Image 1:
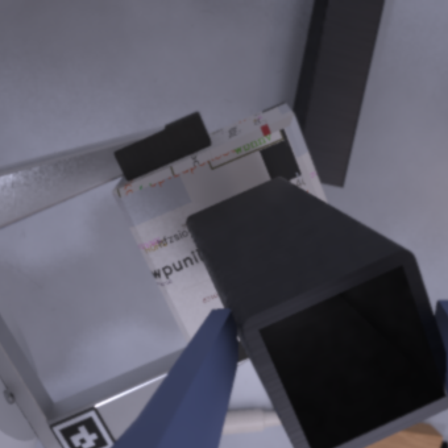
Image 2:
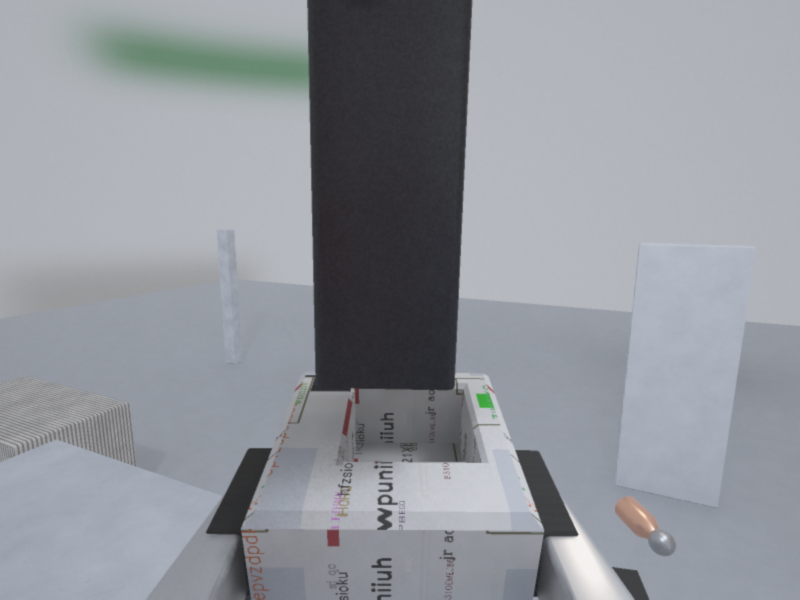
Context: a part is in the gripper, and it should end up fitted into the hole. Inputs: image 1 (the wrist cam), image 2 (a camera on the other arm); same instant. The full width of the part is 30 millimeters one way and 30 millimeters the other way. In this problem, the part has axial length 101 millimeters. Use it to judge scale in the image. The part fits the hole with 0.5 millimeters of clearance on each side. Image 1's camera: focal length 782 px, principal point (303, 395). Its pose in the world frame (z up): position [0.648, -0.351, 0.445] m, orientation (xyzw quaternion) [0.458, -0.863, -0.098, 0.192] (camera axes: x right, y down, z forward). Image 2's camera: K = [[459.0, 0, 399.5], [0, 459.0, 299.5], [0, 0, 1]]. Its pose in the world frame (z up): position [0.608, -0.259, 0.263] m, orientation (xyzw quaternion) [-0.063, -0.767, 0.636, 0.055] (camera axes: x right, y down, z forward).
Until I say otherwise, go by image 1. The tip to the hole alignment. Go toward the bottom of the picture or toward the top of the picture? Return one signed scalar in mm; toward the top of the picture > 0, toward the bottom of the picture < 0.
-5.9

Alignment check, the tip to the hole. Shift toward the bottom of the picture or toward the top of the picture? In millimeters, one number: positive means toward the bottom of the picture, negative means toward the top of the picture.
+5.9

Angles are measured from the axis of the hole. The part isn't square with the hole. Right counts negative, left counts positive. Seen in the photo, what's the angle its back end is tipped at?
-8°

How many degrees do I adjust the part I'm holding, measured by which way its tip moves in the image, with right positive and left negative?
8°

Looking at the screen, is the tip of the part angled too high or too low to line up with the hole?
Too low

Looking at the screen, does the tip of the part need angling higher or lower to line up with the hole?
Higher

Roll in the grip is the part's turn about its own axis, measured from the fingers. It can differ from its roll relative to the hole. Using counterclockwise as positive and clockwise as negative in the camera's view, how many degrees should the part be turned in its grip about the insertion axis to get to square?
-19°

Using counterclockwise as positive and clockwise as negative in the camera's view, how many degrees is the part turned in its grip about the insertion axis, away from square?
+19°
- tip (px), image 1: (254, 246)
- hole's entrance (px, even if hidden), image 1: (259, 253)
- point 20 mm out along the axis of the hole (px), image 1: (261, 271)
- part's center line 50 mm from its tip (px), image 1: (291, 289)
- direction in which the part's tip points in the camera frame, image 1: [-0.22, -0.37, 0.90]
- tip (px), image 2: (387, 364)
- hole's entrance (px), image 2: (410, 417)
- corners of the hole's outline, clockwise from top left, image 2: (354, 384), (463, 385), (482, 459), (342, 457)
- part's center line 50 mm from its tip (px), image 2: (389, 148)
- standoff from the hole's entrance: 14.6 mm
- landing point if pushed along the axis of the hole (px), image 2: (386, 415)
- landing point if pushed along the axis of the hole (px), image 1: (253, 233)
